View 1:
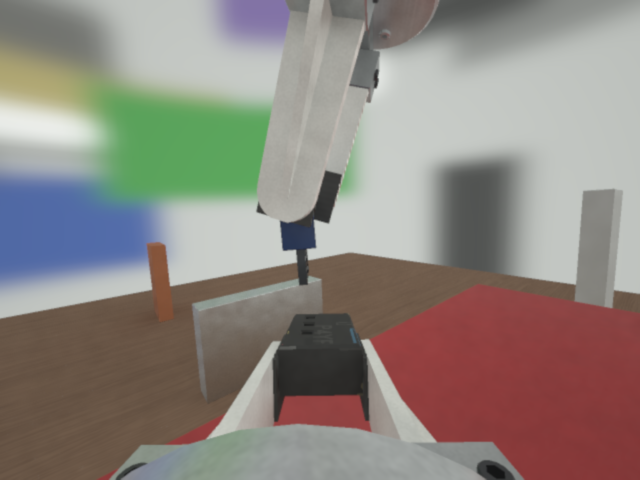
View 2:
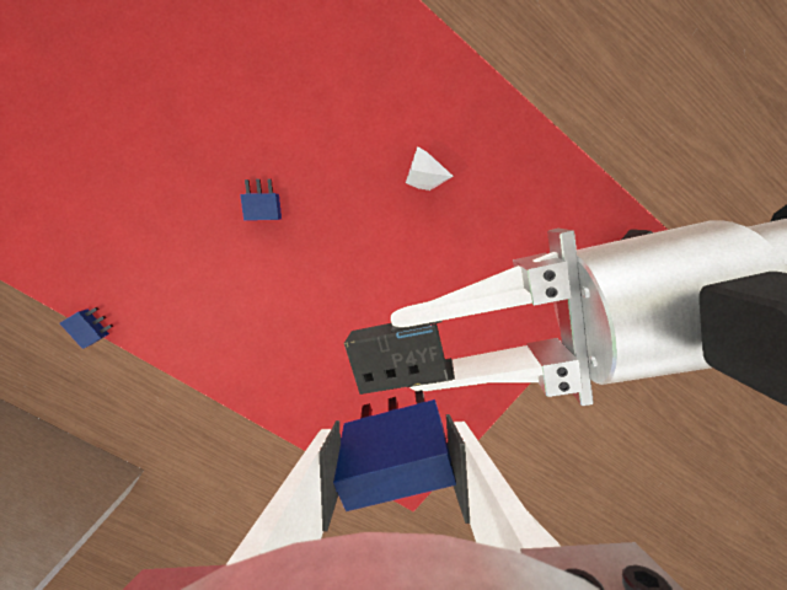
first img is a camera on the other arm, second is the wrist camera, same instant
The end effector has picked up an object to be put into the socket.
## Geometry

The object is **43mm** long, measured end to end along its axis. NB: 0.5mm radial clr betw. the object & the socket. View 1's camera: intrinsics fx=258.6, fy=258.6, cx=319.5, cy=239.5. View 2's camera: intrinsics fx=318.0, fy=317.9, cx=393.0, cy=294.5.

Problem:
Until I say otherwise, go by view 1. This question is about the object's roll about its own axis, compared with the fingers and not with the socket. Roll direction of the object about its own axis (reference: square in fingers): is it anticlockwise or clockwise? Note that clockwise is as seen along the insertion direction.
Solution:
anticlockwise
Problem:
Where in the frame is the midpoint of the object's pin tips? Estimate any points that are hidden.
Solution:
(304, 277)
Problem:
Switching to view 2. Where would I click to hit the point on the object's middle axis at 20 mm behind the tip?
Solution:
(393, 432)
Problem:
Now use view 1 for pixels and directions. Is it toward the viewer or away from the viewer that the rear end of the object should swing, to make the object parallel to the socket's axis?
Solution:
away
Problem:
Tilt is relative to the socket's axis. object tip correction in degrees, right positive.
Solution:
-4
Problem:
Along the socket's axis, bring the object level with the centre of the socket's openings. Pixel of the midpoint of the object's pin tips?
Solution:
(305, 326)
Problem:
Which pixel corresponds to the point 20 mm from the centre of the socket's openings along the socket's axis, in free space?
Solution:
(307, 281)
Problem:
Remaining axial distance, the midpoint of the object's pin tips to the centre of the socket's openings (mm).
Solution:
22.0 mm
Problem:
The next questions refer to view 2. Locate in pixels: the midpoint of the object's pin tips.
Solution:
(393, 400)
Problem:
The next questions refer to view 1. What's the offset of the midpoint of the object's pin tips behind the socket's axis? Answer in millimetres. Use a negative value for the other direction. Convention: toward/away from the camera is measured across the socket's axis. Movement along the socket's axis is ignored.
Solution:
-3.4
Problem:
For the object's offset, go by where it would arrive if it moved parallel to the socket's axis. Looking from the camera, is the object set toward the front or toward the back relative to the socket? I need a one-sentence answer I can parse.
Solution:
It is set toward the front.
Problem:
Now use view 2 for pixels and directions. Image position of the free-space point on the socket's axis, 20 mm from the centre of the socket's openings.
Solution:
(385, 397)
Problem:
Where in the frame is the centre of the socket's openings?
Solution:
(390, 374)
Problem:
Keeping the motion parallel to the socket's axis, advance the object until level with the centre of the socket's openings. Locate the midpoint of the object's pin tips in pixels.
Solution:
(398, 375)
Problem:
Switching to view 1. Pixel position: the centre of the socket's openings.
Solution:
(308, 323)
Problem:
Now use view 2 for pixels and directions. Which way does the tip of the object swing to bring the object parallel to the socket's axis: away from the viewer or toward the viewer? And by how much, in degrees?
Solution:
0°
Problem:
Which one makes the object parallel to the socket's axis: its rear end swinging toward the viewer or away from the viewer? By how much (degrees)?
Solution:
0°
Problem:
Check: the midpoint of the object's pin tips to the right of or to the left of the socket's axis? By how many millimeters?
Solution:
3.6 mm right
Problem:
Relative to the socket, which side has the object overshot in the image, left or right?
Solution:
Right
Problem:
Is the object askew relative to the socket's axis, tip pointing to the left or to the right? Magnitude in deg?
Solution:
7° left
